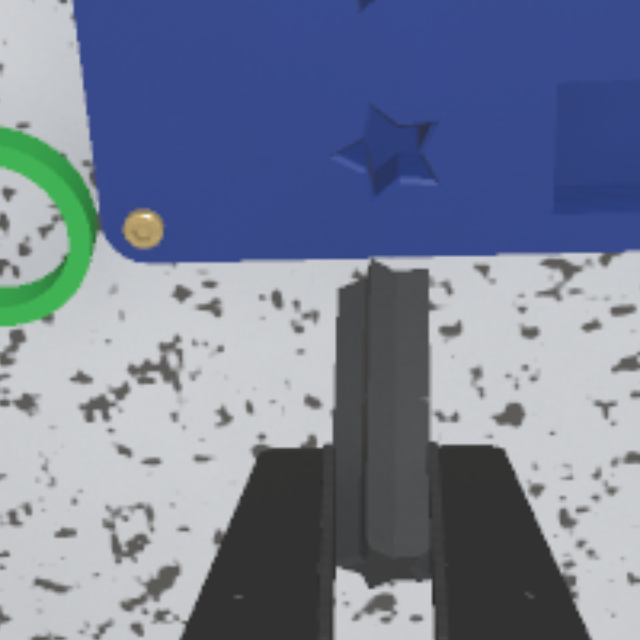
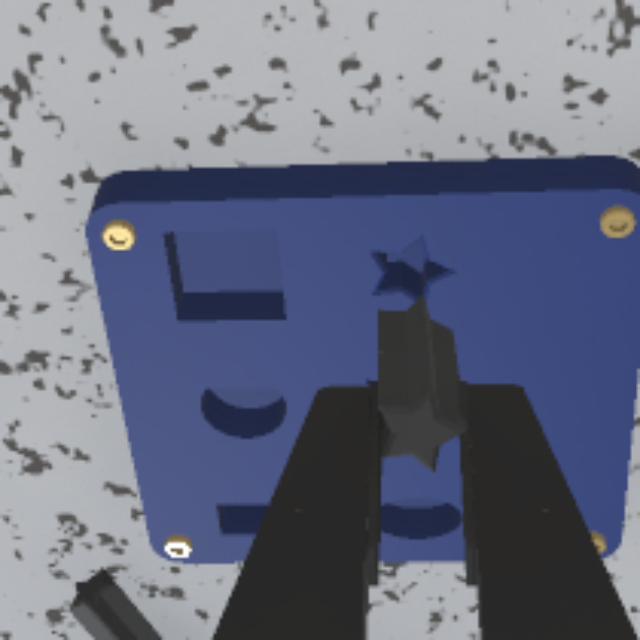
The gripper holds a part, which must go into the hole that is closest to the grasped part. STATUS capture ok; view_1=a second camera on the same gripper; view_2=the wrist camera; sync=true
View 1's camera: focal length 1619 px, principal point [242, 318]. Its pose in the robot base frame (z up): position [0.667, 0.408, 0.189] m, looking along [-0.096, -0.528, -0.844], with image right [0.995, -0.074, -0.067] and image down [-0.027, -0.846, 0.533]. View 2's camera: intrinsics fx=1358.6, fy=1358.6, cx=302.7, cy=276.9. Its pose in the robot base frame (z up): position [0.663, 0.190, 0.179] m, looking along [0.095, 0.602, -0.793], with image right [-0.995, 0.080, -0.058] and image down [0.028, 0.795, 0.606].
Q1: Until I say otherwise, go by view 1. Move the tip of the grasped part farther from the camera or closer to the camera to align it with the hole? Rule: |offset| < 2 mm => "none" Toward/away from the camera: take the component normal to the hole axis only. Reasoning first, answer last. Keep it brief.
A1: View 1: leading end at [388, 283], hole at [389, 155]
View 2: leading end at [412, 329], hole at [409, 272]
Let g be the gap along the axis, d the offset away from view 1's camera, and s the offset to the right in view 1
s ≈ -0.5 mm
In view 1 it looks 14.5 mm out along the axis: 0.45 g + 0.9 d = 14.5
In view 2 it looks 8.1 mm out along the axis: 0.6 g - 0.8 d + 0.02 s = 8.1
Solving: g = 21.0 mm, d = 5.6 mm
Answer: Closer
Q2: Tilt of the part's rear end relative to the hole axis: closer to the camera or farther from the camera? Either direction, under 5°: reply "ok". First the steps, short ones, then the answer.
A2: Leading end at [388, 283]
30 mm back along its center line: [385, 511]
If it were straight, that would be at [390, 440]
The difference has a component of 82.5 px farther from the camera
At about 7.91 px/mm, that's 82.5 / 7.91 = 10.4 mm
Its rear end leans asin(10.4 / 30) = 20° that way, so its leading end points closer to the camera
Answer: Farther
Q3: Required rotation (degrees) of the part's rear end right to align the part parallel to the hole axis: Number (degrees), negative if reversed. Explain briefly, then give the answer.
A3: Leading end at [388, 283]
30 mm back along its center line: [385, 511]
If it were straight, that would be at [390, 440]
The difference has a component of 6.7 px left
At about 9.99 px/mm, that's 6.7 / 9.99 = 0.7 mm
Its rear end leans asin(0.7 / 30) = 1° that way, so its leading end points right
Answer: 1
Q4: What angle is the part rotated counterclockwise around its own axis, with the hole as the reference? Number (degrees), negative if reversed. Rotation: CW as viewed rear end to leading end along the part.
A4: 0
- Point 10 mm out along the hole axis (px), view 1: [390, 193]
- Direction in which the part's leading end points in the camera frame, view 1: [0.06, -0.79, 0.60]
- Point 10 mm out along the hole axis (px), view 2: [409, 312]
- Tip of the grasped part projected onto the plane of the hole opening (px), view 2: [411, 242]
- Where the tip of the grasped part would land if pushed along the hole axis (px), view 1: [386, 196]
